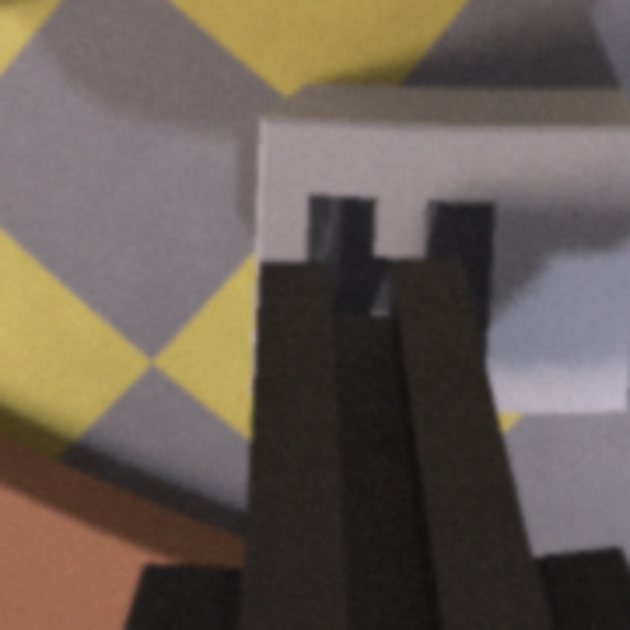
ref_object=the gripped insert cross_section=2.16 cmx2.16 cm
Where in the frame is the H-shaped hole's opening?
(397, 285)
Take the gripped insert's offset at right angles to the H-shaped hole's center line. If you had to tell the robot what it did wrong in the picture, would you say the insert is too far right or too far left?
I'd say it's too far left.
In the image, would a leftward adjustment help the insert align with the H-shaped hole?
No
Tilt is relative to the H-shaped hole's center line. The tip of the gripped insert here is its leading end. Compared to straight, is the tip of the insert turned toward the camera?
Yes
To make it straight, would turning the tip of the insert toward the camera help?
No
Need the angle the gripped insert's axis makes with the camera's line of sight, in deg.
36.0
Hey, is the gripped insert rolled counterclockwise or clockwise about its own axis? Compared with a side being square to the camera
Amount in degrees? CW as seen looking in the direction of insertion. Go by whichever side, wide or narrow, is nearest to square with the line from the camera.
4.8° clockwise
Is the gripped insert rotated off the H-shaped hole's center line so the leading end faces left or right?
Left
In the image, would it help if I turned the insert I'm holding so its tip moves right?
Yes
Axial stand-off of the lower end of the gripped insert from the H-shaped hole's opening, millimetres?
12.2 mm
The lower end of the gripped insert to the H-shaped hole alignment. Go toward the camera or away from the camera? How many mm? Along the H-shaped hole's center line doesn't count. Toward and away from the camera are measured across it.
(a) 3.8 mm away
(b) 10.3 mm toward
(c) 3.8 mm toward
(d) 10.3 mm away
c
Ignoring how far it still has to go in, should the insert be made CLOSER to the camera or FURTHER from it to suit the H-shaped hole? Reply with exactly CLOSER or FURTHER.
CLOSER
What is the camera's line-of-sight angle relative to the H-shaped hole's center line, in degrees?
17.5
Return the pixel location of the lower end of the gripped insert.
(358, 338)
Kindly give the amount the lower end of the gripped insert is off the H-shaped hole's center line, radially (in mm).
4.4
